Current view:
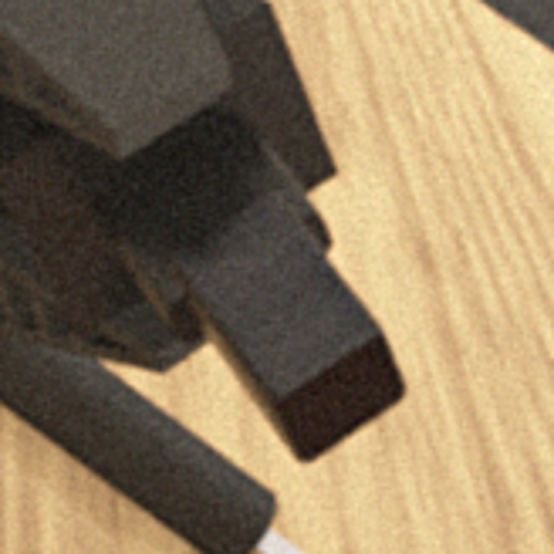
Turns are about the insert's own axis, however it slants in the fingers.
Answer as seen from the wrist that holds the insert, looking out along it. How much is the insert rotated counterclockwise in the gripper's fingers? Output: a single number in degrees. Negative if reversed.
-9
